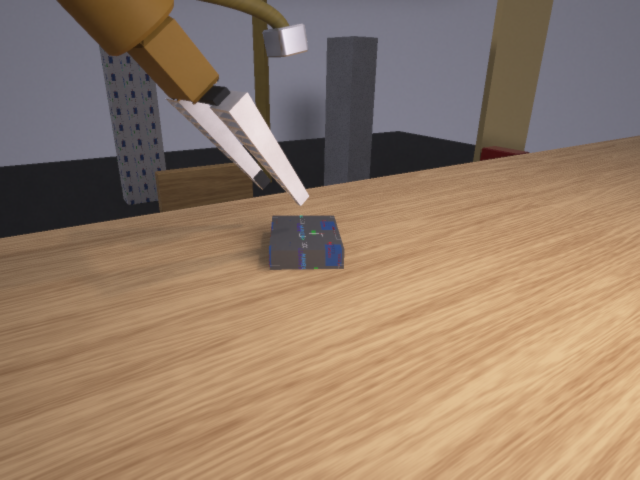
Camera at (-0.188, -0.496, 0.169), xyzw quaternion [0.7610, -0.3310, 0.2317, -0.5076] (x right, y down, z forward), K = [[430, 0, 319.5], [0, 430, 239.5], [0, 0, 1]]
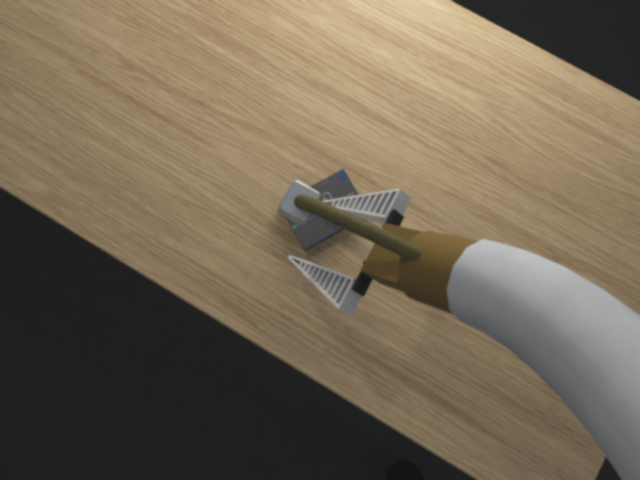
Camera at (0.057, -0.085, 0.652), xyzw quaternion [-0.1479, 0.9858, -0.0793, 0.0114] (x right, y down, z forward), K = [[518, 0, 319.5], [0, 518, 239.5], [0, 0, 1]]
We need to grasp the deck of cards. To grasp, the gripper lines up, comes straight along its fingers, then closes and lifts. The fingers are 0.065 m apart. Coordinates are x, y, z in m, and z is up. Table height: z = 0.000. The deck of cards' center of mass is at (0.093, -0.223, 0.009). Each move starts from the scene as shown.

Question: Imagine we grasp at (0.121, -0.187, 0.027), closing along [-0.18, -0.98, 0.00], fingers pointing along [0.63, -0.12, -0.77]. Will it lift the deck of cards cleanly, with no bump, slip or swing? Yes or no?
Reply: No

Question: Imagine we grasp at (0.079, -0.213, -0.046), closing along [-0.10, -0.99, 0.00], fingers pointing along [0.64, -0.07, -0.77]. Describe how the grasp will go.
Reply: A finger hits the table on the way in.

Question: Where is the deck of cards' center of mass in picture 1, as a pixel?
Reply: (304, 239)
